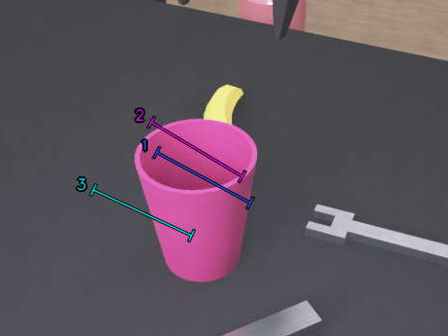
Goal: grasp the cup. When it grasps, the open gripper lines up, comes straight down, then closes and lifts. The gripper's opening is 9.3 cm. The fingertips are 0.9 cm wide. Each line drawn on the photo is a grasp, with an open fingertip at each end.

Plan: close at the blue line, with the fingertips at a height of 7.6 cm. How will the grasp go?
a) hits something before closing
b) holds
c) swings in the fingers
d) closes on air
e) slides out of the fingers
b
